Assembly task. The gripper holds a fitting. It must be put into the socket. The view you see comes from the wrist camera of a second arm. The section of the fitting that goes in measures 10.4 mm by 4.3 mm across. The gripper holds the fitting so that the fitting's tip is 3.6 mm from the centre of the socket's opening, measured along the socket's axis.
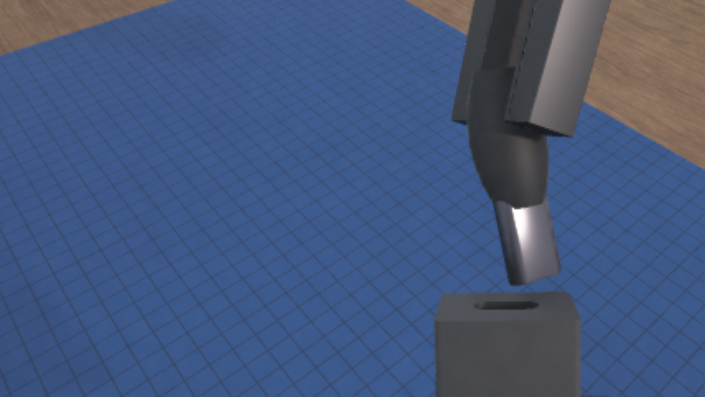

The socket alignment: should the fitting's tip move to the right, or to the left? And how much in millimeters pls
5.0 mm left

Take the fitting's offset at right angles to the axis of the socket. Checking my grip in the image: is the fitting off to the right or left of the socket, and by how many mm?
Right, 5.0 mm

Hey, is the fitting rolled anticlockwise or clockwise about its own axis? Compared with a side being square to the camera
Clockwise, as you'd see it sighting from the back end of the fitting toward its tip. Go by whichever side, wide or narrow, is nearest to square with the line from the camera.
Anticlockwise

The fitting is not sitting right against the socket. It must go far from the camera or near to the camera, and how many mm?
Near to the camera, by 3.7 mm.

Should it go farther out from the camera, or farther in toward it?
Farther in toward the camera, 3.7 mm.

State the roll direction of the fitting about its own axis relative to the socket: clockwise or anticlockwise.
Anticlockwise

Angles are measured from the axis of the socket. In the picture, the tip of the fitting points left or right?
right

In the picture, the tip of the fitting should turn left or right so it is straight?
left

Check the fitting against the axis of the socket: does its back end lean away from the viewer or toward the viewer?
Away

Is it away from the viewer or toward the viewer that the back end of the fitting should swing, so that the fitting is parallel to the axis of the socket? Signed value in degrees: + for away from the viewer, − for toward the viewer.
-3.7

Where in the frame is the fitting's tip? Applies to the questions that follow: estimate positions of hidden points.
[535, 278]

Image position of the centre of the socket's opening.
[506, 305]

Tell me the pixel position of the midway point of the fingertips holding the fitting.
[507, 128]

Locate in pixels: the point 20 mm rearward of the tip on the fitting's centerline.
[513, 163]

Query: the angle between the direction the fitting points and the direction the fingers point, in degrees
24.4

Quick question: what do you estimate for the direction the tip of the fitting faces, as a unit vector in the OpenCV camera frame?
[0.20, 0.98, 0.03]

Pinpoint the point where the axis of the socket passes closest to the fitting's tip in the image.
[506, 283]

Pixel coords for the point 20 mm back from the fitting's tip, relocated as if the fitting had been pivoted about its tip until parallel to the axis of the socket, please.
[535, 161]

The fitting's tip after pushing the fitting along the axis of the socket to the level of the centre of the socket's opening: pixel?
[536, 299]
